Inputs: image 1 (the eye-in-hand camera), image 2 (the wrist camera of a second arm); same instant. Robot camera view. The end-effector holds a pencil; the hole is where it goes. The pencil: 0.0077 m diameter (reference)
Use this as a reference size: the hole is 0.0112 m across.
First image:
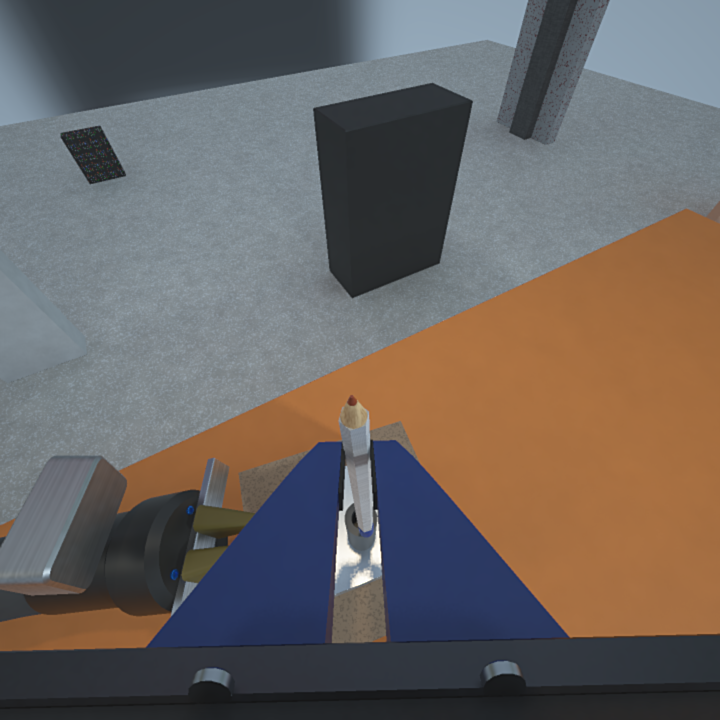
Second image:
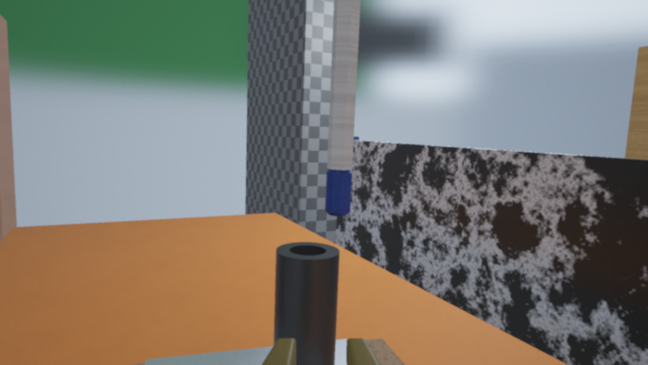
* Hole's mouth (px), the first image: (360, 518)
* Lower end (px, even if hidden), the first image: (366, 530)
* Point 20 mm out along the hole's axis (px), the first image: (360, 509)
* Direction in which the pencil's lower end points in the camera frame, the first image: [0.04, 0.60, 0.80]
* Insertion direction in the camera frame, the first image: [0.01, 0.60, 0.80]
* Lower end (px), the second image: (337, 214)
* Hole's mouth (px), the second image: (307, 250)
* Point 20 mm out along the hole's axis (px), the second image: (310, 184)
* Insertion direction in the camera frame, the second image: [-0.04, 0.99, 0.12]
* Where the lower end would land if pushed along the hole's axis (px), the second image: (335, 248)
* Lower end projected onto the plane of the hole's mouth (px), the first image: (366, 534)
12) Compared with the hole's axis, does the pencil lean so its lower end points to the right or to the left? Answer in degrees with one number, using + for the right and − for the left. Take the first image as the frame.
1.5
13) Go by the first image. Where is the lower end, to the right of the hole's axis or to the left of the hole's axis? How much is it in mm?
Right, 3.0 mm
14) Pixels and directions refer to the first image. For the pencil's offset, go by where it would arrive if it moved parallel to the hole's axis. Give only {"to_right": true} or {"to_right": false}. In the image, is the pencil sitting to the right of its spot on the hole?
{"to_right": true}
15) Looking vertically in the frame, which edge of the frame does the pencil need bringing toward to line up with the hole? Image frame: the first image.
The top edge
